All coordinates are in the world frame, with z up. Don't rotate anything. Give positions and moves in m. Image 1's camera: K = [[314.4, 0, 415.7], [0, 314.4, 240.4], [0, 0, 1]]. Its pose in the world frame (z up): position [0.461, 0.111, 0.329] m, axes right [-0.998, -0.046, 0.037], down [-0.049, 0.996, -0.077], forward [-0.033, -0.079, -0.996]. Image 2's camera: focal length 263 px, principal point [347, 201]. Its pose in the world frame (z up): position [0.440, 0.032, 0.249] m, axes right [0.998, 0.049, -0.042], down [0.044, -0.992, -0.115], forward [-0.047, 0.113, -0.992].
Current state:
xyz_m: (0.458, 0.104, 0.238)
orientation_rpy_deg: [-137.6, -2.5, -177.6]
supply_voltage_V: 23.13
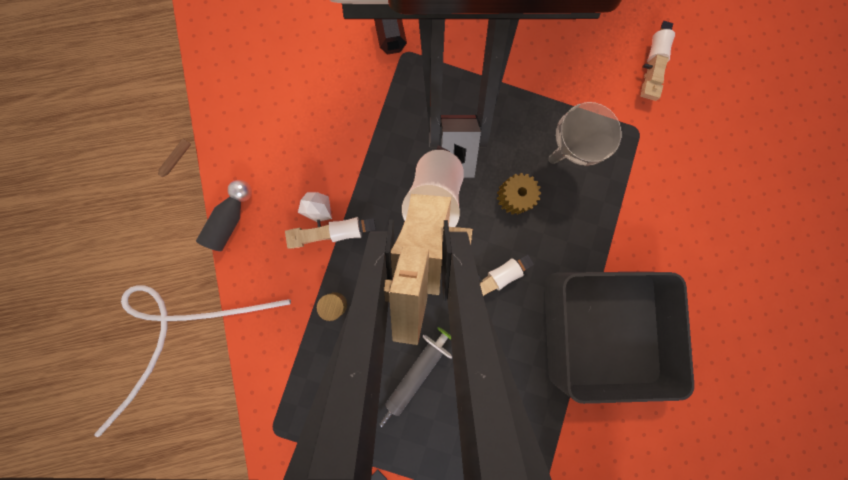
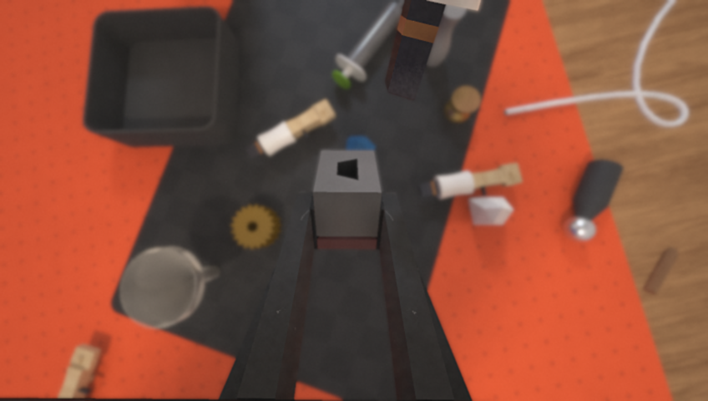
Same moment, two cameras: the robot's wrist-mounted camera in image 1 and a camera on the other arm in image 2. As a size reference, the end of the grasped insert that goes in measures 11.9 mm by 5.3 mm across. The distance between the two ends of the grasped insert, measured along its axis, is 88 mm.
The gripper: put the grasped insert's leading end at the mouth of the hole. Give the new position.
(0.447, 0.093, 0.211)
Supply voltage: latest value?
23.13 V
